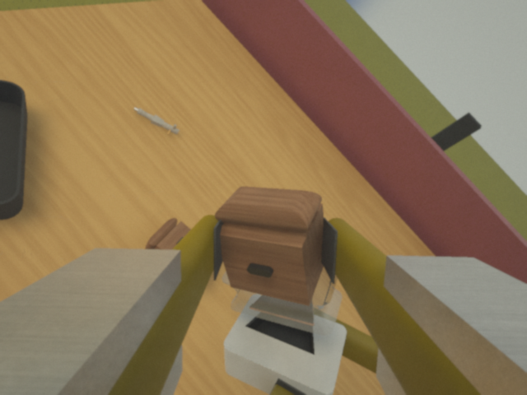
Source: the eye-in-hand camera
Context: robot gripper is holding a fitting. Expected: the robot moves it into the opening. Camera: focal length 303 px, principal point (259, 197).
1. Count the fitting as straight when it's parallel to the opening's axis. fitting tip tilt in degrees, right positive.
11
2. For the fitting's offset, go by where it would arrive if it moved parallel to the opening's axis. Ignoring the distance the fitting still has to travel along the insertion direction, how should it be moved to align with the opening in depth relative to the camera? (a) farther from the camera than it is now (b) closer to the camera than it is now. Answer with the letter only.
b
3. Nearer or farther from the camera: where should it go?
nearer
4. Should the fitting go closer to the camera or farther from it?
Closer
